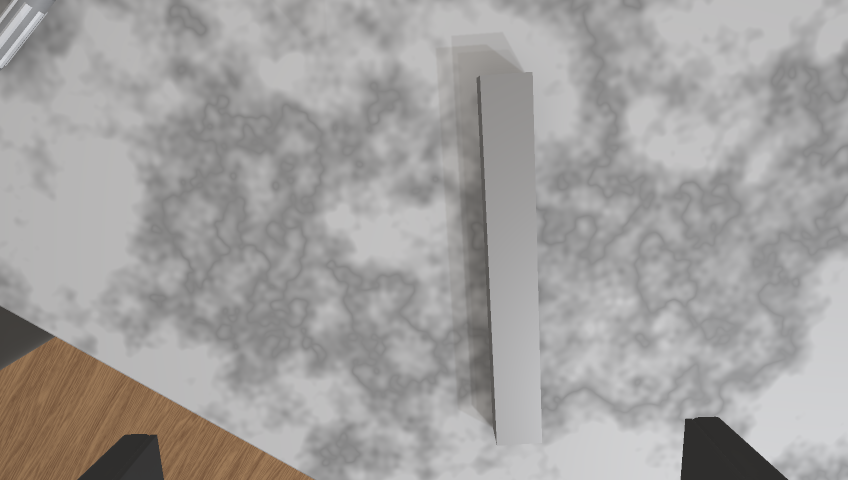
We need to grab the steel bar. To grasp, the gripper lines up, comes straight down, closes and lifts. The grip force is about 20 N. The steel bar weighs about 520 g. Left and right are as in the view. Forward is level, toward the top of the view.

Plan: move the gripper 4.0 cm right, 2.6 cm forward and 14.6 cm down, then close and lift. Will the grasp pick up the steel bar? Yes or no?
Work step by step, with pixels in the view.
Open fingertips: (395, 221) and (628, 214)
Their height above the table: 2.2 cm
Way in: clear.
Between the pads: nothing. They close 0.6 cm short of it.
Answer: No

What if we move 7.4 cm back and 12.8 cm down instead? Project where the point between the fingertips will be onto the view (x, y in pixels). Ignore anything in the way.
(422, 441)

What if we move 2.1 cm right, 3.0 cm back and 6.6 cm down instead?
(485, 431)
